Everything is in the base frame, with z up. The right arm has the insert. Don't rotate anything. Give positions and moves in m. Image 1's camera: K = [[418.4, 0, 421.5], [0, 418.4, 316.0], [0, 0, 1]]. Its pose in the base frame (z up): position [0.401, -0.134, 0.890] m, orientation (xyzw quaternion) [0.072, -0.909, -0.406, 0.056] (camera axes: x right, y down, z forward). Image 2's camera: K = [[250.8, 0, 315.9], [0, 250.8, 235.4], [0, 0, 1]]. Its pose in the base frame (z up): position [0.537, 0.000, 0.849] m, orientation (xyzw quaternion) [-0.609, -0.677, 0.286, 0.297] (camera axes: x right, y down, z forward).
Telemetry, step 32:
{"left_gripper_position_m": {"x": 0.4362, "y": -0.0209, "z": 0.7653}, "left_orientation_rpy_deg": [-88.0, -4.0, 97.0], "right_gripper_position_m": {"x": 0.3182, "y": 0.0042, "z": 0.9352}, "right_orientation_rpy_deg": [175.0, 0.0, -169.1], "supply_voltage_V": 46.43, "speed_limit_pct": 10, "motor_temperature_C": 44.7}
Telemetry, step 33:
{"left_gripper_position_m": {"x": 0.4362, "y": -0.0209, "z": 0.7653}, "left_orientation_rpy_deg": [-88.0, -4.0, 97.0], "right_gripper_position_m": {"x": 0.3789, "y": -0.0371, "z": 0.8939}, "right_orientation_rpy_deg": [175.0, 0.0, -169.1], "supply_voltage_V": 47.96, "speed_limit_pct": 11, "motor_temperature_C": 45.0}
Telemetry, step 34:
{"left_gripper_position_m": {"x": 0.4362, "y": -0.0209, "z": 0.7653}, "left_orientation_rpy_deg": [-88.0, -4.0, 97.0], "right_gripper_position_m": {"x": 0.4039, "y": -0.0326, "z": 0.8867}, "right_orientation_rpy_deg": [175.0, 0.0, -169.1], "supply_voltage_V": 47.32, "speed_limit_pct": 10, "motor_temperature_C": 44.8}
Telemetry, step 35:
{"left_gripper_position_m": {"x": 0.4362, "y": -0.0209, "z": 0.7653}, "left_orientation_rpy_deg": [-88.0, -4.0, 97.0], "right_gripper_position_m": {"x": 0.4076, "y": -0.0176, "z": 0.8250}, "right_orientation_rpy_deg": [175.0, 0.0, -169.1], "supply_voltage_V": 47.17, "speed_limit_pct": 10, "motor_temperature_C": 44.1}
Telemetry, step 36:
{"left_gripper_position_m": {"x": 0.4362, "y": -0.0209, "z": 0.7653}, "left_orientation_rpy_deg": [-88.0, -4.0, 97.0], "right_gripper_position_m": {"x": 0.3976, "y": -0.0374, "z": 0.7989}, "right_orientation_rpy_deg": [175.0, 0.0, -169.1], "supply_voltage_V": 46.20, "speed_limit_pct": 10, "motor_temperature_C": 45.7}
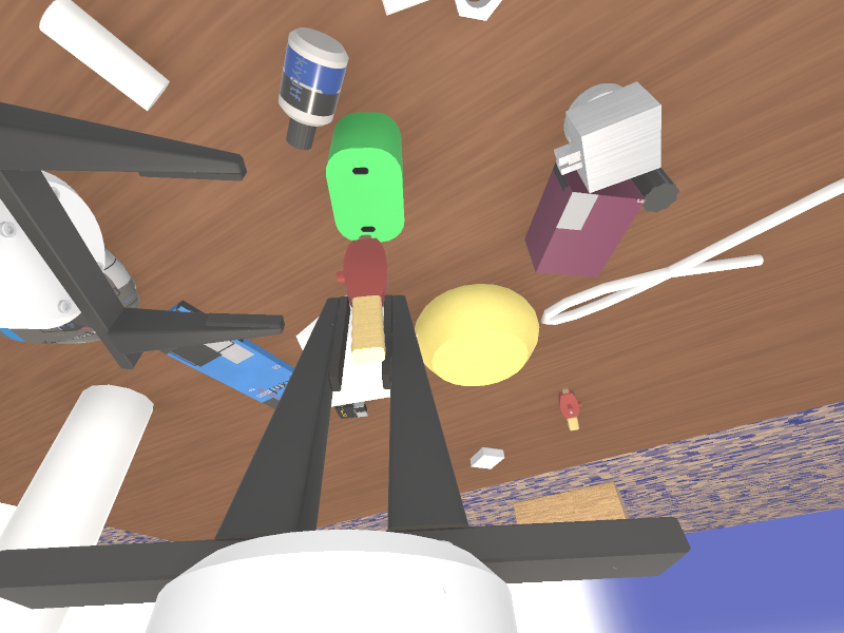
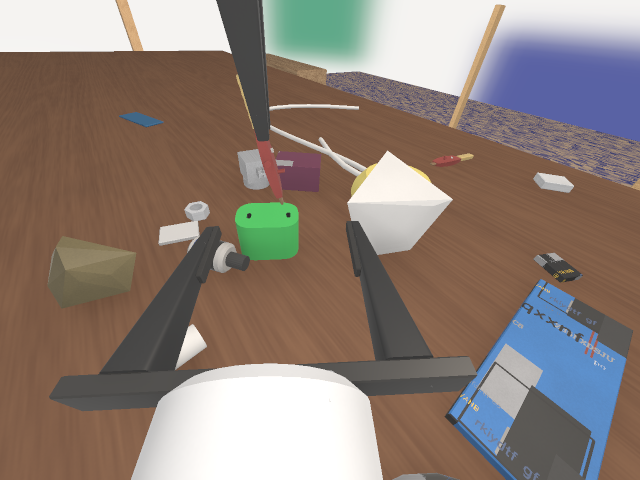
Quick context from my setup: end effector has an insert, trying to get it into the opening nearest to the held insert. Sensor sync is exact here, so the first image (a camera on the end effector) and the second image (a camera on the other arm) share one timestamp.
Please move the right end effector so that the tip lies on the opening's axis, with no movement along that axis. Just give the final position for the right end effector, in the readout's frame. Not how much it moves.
{"x": 0.3965, "y": -0.0337, "z": 0.7989}
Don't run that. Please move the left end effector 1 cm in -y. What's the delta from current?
{"x": 0.0000, "y": -0.0100, "z": 0.0000}
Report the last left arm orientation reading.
[-88.0, -4.0, 97.0]
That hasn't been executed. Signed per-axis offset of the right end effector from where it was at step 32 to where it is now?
{"x": 0.0794, "y": -0.0416, "z": -0.1363}
